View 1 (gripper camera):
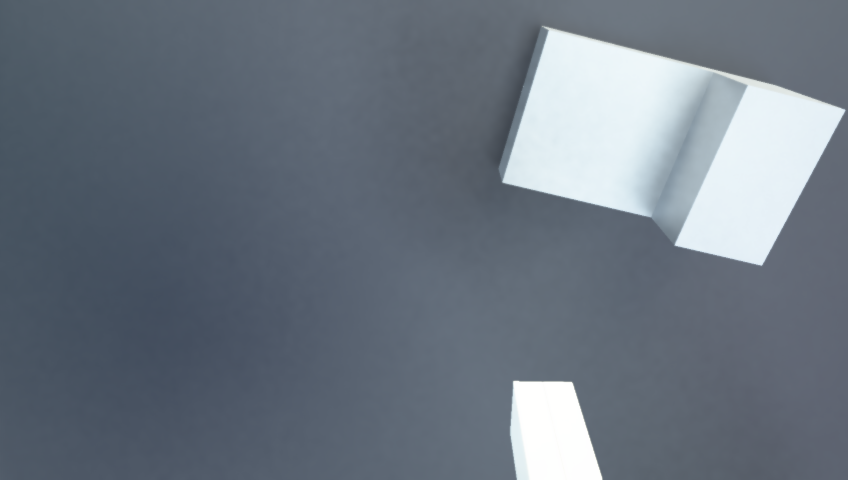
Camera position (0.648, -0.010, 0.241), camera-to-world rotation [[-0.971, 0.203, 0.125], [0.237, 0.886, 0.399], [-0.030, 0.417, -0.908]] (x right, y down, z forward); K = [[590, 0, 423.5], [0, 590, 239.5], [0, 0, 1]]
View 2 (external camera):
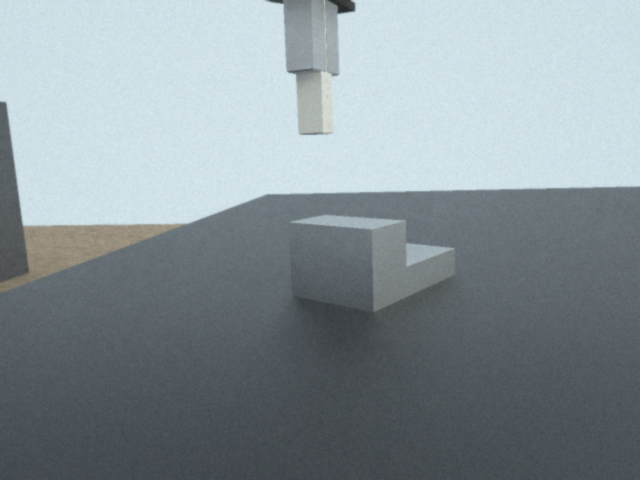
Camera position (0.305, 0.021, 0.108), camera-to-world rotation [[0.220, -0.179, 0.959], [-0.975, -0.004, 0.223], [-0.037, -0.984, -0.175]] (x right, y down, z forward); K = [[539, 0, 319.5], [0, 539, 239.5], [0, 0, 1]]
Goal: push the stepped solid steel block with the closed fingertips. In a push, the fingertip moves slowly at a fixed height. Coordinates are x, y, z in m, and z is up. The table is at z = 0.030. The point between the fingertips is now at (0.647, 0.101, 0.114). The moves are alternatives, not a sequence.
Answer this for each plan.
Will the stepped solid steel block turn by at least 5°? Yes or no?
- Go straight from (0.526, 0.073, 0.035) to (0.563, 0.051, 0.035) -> Yes
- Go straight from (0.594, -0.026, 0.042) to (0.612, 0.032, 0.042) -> Yes
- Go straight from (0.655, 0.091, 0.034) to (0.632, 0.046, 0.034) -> Yes
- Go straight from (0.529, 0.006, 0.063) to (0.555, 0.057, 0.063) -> Yes
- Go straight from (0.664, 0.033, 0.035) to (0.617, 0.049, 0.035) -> No
